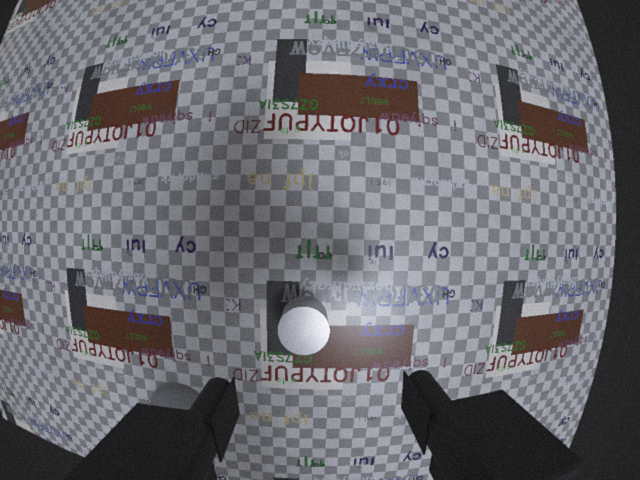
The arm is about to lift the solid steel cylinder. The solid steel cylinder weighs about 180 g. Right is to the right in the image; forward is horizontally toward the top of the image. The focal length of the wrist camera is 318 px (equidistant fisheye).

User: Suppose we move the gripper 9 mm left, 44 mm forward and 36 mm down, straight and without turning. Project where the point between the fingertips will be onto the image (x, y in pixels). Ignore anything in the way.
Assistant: (298, 271)

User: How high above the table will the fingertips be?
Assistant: 70 mm

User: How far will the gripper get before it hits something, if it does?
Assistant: All the way

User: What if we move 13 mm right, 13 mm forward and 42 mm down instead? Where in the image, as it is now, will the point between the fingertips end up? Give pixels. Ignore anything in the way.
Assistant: (343, 329)

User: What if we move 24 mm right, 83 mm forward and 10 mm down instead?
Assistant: (381, 176)

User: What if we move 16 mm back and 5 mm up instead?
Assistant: (320, 436)

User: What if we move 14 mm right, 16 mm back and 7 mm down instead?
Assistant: (351, 418)

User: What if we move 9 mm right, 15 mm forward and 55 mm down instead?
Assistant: (335, 319)

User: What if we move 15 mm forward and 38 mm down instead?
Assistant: (318, 329)

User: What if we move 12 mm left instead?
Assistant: (287, 396)

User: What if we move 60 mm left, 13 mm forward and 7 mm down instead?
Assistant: (174, 351)
